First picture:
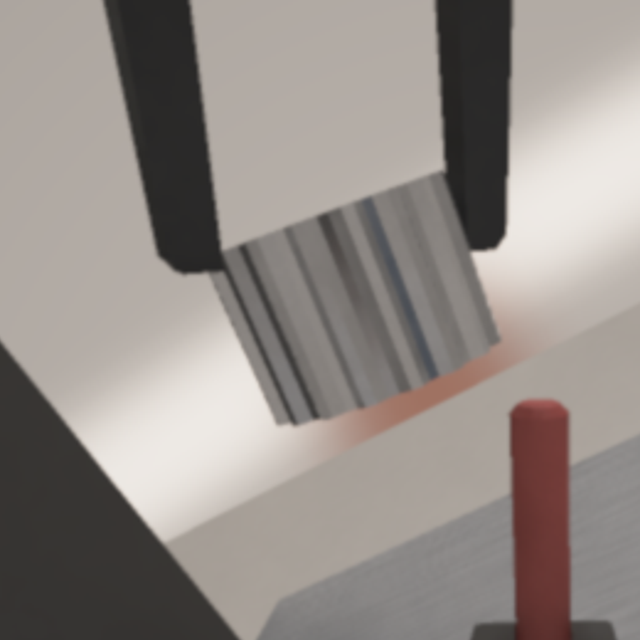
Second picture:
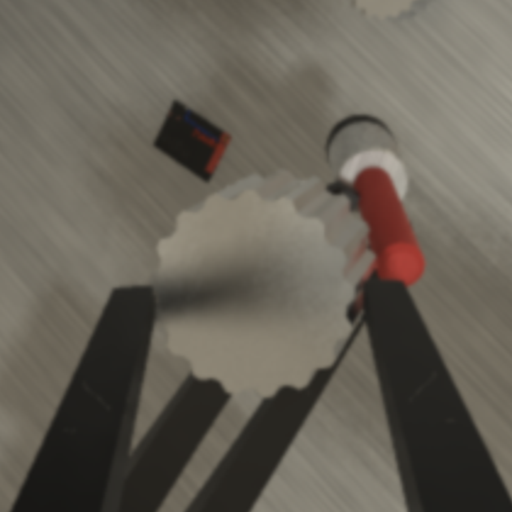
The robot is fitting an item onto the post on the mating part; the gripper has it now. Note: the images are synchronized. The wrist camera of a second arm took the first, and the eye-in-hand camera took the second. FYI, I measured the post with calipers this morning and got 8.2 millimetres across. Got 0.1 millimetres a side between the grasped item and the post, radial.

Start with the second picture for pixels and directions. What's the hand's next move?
Swing the item's rear end 12.7 degrees right and 12.7 degrees away from the camera, pivoting on its leading end. Shift the item 18.8 mm right and 7.5 mm away from the camera. Then guide it straight on.
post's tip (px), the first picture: (539, 403)
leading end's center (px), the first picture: (389, 378)
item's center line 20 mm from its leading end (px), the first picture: (325, 219)
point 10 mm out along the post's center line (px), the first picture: (537, 327)
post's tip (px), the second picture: (401, 268)
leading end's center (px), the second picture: (283, 263)
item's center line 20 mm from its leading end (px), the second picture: (250, 294)
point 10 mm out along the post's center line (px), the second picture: (410, 293)
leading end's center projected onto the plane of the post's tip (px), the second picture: (282, 250)
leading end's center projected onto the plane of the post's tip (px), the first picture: (392, 419)

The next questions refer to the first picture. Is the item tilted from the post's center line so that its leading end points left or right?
right

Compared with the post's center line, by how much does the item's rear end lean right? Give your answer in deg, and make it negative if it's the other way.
-17.8
